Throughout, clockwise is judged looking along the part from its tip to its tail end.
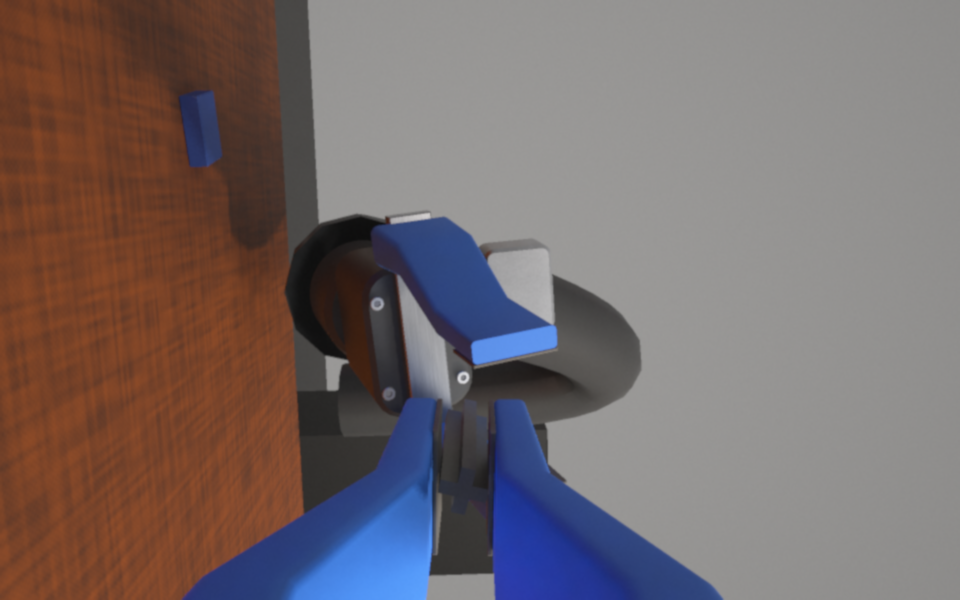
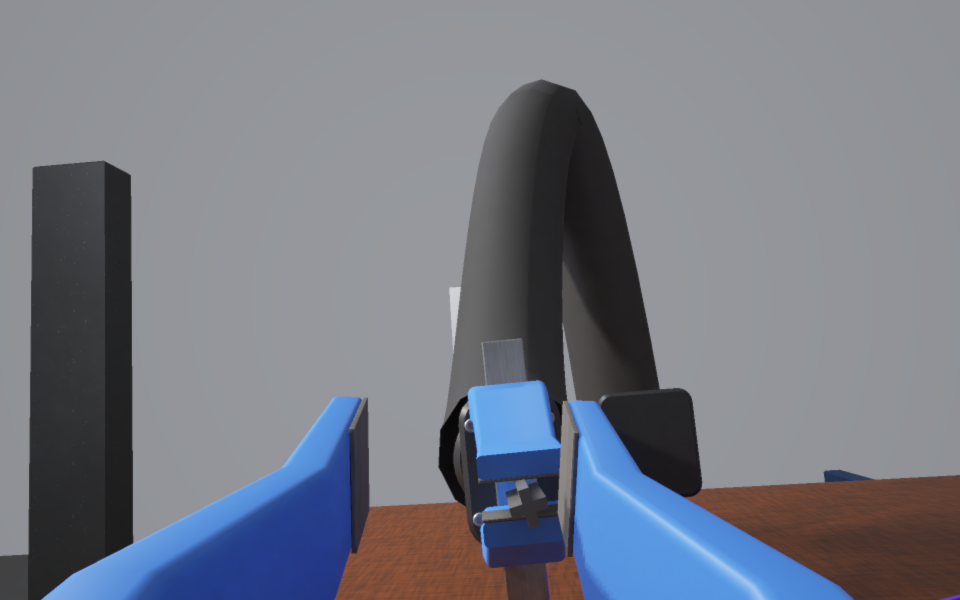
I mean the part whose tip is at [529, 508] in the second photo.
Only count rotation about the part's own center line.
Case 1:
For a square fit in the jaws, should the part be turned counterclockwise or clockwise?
clockwise
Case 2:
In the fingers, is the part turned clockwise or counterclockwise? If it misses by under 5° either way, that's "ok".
counterclockwise
